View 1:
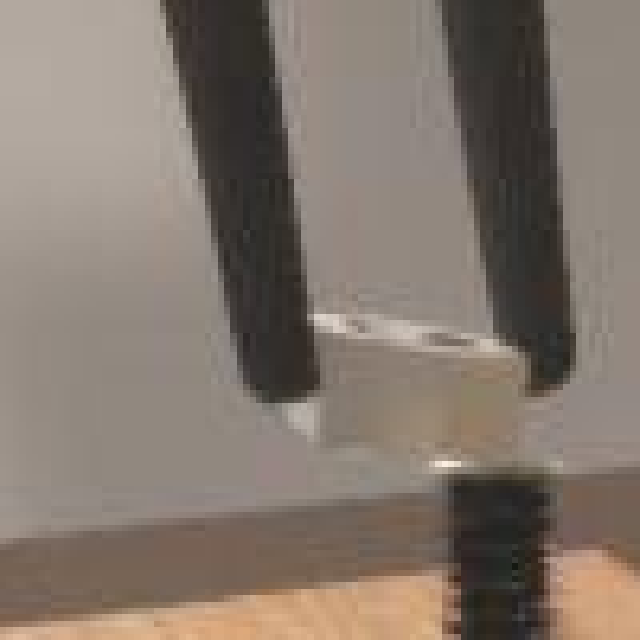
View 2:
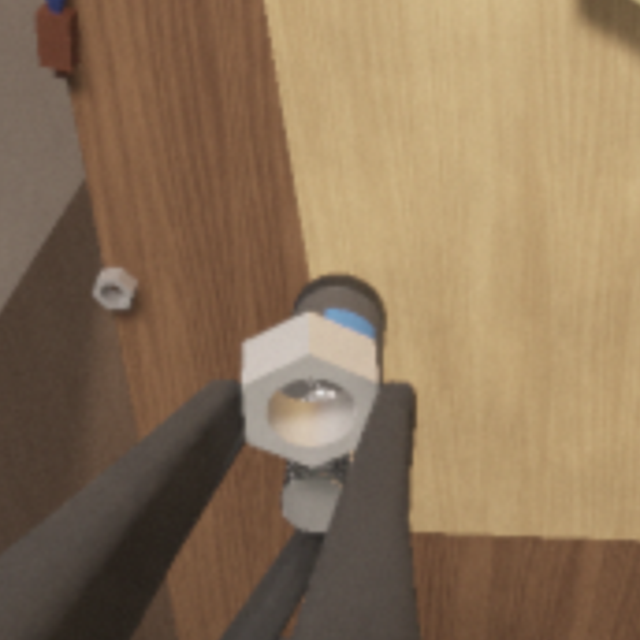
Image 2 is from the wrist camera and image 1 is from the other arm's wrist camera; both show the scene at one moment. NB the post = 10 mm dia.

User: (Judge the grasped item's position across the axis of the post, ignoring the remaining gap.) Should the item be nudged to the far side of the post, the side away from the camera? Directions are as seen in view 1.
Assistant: No
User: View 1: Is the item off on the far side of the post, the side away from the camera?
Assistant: Yes
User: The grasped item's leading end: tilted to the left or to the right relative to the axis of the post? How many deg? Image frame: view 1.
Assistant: 8.3 degrees left
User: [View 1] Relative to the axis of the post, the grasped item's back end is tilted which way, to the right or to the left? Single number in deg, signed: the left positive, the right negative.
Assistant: -8.3
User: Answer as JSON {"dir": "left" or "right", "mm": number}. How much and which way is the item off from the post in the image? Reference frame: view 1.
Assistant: {"dir": "left", "mm": 7.0}
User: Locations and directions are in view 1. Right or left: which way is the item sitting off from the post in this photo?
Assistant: left
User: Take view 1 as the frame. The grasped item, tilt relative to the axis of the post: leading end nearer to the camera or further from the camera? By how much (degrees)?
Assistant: 10.5 degrees further
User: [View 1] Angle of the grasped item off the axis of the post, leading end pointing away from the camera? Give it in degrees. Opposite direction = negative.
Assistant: 10.5
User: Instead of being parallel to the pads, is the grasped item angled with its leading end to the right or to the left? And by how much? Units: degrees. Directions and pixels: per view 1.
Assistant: 7.4 degrees left
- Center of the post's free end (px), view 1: [497, 465]
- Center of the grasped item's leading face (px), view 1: [401, 443]
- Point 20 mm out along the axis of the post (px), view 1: [489, 165]
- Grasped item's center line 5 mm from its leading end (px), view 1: [408, 380]
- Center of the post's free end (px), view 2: [315, 505]
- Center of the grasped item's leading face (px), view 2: [310, 368]
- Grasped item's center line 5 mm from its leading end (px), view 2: [311, 394]
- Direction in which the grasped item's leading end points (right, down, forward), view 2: [-0.12, -0.68, 0.72]
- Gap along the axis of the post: 2.1 mm
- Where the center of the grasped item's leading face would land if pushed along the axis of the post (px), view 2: [311, 361]
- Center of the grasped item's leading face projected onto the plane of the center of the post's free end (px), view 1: [402, 470]
